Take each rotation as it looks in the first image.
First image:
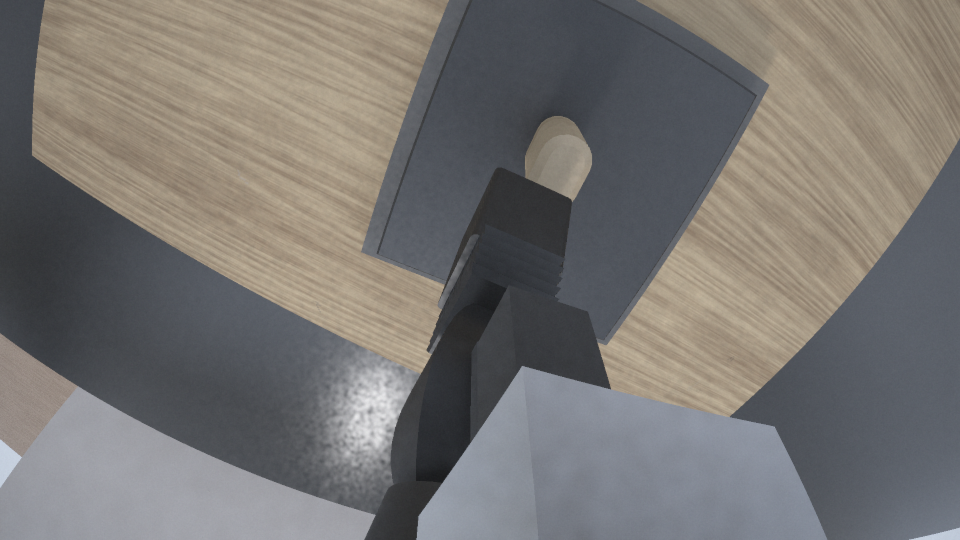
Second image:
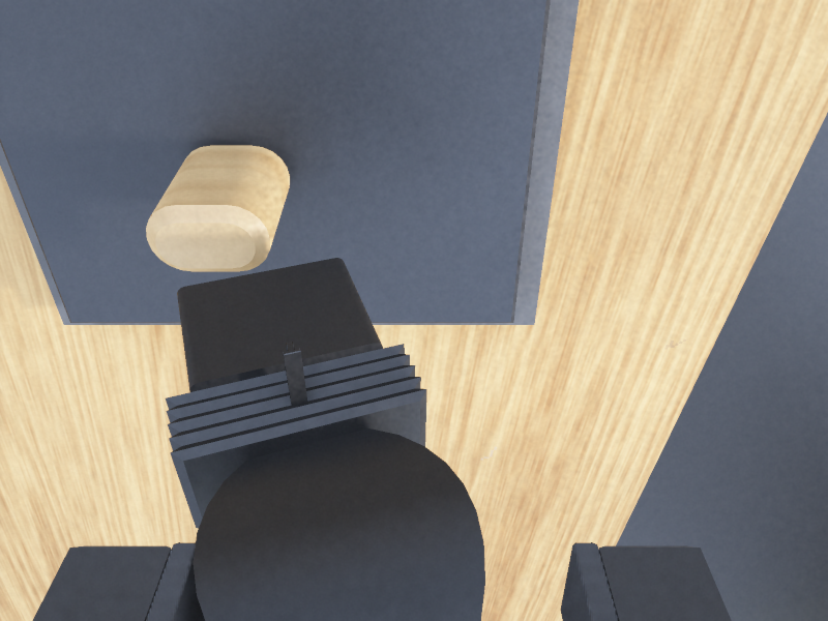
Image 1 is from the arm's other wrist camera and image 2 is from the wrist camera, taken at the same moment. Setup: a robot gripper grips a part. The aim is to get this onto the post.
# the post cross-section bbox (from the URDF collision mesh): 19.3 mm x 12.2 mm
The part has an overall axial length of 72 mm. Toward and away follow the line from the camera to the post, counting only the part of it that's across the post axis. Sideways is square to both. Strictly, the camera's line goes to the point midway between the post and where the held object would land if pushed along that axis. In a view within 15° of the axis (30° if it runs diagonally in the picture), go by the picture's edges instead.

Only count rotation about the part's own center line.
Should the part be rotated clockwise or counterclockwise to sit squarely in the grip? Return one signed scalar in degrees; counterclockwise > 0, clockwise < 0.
0
